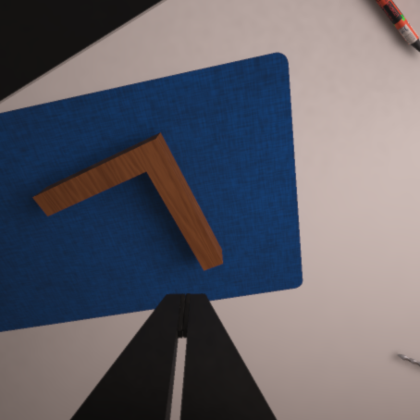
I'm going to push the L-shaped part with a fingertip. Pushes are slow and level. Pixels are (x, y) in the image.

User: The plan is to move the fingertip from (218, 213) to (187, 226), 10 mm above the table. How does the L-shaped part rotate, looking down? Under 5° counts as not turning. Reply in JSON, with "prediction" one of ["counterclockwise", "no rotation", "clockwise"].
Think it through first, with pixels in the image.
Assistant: In the image, it goes mostly left.
The center of mass is at (145, 194).
The push's line passes below the center of mass.
Pushing left, below the center of mass, turns it clockwise.
Answer: {"prediction": "clockwise"}
